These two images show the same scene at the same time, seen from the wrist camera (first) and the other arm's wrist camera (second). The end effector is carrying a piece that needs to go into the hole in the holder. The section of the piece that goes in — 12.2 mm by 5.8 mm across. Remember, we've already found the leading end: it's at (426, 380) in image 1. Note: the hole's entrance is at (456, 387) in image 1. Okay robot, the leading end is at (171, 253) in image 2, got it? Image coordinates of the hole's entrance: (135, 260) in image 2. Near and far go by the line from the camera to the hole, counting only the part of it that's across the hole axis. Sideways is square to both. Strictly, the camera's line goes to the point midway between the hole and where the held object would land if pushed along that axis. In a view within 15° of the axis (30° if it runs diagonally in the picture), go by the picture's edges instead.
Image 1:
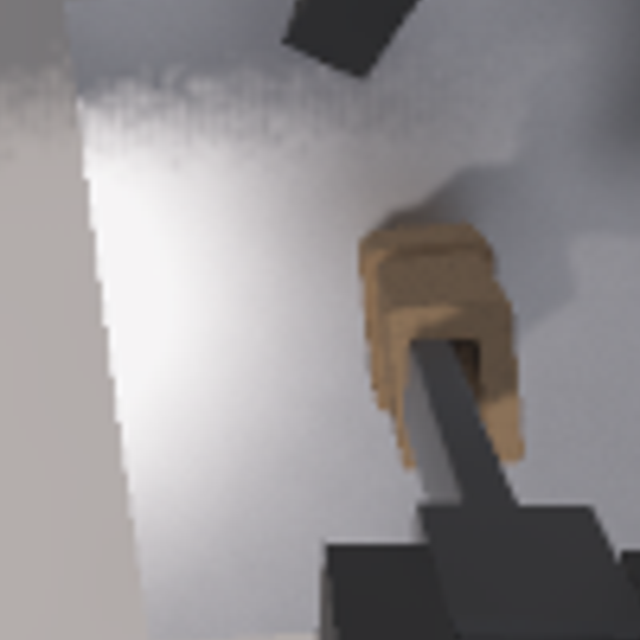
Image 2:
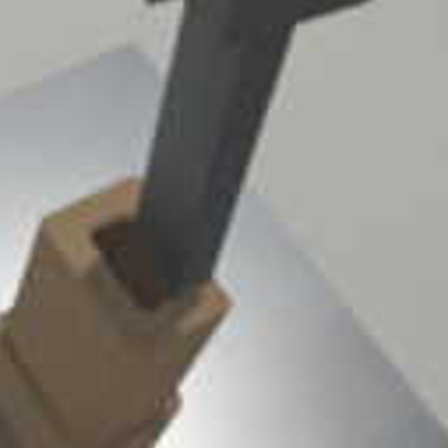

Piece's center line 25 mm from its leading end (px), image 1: (456, 465)
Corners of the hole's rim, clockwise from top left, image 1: (427, 342), (478, 337), (486, 431), (435, 436)
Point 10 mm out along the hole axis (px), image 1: (465, 410)
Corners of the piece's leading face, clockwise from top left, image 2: (135, 226), (166, 215), (208, 281), (176, 292)
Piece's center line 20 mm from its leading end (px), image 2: (198, 157)
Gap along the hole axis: 1.6 mm
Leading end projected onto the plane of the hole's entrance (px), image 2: (168, 259)
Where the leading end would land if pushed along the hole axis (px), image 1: (425, 377)
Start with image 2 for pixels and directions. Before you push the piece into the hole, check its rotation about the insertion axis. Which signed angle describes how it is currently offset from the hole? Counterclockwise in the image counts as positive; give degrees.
-8.2°
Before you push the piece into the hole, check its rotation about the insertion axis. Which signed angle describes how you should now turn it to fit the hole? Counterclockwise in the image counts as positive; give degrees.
+8.2°
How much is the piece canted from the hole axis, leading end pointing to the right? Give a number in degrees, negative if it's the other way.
6.9
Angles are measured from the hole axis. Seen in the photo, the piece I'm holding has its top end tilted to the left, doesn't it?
Yes
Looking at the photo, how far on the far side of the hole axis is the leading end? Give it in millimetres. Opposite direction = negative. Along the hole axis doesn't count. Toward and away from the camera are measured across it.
2.4
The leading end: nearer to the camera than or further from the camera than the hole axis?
Further
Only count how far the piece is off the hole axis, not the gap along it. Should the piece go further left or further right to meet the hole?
left
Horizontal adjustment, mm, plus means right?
-3.6 mm
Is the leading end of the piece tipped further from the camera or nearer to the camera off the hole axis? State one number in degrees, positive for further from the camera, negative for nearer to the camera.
-1.9
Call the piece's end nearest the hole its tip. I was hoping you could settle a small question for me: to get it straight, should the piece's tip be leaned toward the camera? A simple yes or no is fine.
No
